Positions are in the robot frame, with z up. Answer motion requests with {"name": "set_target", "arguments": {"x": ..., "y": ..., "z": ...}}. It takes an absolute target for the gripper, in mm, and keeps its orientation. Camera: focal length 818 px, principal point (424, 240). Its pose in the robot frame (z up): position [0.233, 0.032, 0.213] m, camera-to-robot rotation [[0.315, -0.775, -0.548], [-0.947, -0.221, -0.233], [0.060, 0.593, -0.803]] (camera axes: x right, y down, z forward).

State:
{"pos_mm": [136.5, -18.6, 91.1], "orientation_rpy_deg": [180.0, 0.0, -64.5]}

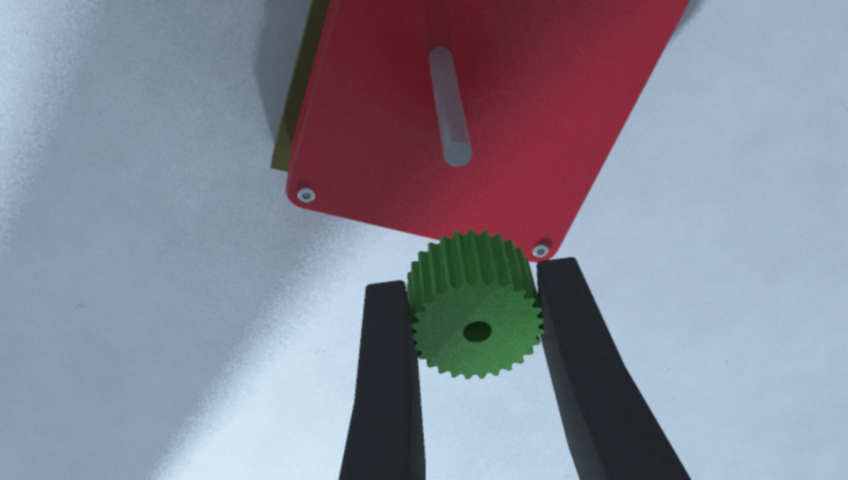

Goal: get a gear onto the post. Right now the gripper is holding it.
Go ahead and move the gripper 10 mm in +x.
{"name": "set_target", "arguments": {"x": 146.5, "y": -18.6, "z": 91.1}}

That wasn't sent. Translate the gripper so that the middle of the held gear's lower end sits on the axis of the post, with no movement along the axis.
{"name": "set_target", "arguments": {"x": 163.6, "y": -6.5, "z": 91.1}}
